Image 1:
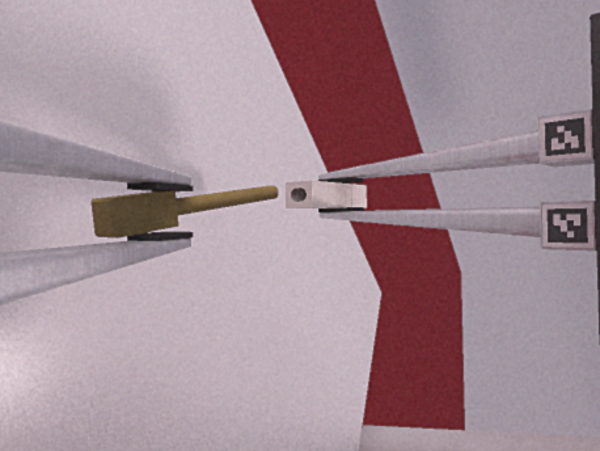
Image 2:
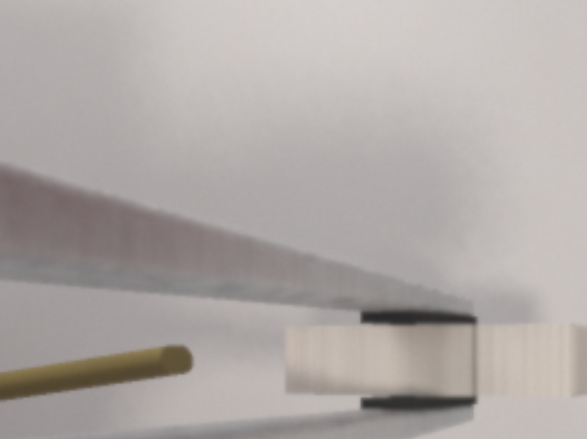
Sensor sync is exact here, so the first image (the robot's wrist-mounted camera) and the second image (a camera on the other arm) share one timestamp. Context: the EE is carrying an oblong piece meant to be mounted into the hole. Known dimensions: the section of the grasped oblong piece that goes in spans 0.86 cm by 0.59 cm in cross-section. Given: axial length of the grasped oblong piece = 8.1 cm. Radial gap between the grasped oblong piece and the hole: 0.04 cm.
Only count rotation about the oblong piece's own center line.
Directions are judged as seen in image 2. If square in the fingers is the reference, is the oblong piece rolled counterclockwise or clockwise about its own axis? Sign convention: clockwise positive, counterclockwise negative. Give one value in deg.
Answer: -0.1
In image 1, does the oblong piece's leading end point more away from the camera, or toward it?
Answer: away
